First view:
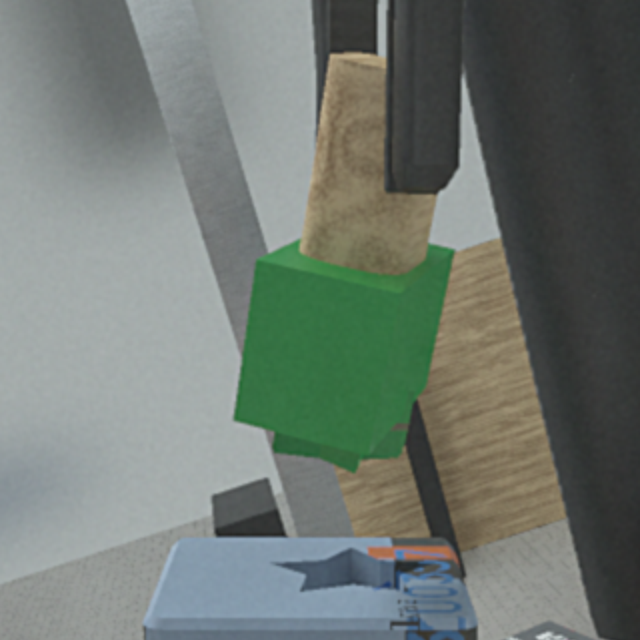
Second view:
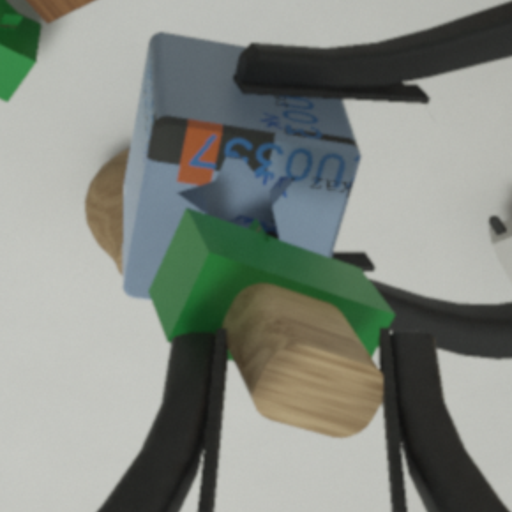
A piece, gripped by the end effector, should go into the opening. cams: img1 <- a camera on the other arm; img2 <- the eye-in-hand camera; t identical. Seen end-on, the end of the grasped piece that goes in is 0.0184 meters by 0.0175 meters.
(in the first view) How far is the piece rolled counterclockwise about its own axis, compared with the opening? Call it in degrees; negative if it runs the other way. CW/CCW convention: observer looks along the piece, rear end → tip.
-15

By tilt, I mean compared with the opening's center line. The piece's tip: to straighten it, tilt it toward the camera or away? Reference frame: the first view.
Toward, by 7°.

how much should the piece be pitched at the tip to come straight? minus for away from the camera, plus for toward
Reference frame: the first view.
+7°

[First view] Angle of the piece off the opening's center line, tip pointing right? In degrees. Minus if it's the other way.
-10

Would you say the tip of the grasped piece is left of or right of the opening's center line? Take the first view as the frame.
Left

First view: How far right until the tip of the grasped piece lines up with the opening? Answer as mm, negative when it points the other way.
+3.3

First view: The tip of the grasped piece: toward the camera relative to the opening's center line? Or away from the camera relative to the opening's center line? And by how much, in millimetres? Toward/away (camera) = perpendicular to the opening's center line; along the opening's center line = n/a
1.2 mm toward

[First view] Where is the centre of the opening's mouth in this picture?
(352, 570)

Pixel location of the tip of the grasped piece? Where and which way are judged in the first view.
(329, 448)

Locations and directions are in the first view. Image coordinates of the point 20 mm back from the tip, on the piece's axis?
(356, 294)

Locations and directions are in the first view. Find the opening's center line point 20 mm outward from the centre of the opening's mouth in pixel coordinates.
(354, 423)

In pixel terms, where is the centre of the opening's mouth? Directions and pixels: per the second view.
(238, 201)

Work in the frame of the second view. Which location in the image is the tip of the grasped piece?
(248, 265)

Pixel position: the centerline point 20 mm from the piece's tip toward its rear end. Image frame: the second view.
(276, 314)

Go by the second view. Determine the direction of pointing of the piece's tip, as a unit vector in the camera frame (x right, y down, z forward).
[-0.27, -0.45, 0.85]

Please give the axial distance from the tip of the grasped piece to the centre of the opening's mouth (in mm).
17.0

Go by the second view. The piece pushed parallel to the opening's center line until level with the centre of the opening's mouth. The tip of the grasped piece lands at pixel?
(241, 217)

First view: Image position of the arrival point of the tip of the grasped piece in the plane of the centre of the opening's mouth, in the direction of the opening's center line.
(328, 573)
